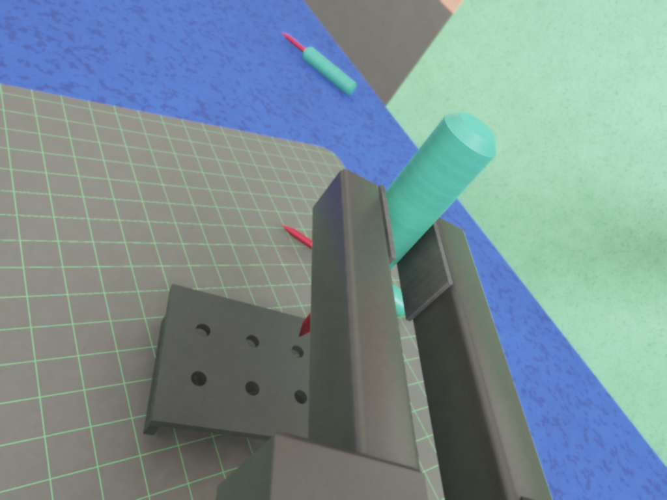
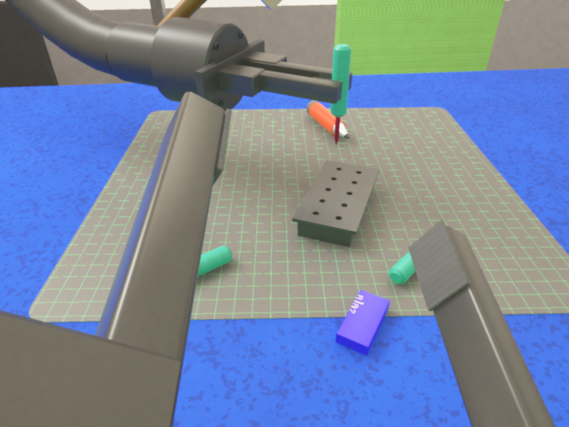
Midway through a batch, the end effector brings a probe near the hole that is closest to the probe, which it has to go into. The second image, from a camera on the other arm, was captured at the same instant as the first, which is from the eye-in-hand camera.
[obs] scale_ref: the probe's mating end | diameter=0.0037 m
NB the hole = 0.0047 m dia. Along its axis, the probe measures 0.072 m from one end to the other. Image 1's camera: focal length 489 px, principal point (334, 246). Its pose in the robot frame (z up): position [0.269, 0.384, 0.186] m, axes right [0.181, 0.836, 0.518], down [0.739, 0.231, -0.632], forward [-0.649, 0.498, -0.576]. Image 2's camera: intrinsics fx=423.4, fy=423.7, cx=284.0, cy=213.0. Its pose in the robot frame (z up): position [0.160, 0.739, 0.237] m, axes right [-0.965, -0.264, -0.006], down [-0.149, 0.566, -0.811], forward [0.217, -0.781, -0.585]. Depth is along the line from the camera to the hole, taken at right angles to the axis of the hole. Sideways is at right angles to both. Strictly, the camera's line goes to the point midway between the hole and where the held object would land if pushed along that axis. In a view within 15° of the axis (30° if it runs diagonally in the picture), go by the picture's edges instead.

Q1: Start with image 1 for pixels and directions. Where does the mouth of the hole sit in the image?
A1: (252, 388)
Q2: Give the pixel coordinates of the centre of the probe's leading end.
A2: (299, 336)
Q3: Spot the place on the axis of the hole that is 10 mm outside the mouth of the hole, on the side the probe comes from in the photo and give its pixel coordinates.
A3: (266, 372)
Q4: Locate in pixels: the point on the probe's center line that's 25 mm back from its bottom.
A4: (346, 281)
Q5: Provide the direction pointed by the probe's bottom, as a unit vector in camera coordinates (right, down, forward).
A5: [-0.49, 0.63, 0.60]
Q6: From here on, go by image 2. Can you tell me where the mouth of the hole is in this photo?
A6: (333, 178)
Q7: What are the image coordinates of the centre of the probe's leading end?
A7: (336, 144)
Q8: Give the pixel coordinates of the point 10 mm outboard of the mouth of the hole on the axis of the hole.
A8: (334, 168)
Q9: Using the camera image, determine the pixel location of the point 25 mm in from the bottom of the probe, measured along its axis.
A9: (338, 113)
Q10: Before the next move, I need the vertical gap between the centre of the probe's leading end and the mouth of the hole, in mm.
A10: 30 mm
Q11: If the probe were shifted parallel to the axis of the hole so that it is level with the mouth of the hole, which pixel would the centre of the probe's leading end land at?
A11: (333, 178)
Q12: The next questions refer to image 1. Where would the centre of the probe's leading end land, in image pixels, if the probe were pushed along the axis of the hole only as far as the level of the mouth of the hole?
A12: (252, 388)
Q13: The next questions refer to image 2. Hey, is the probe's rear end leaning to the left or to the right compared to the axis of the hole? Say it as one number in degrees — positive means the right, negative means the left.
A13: 0
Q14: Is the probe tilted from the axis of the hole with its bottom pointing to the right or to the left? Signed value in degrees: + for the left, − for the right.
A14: 0
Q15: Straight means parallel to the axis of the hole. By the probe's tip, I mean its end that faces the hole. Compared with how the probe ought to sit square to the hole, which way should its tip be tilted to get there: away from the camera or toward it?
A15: Away from the camera
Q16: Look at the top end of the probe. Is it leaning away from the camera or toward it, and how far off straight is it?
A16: Away from the camera, 2 degrees
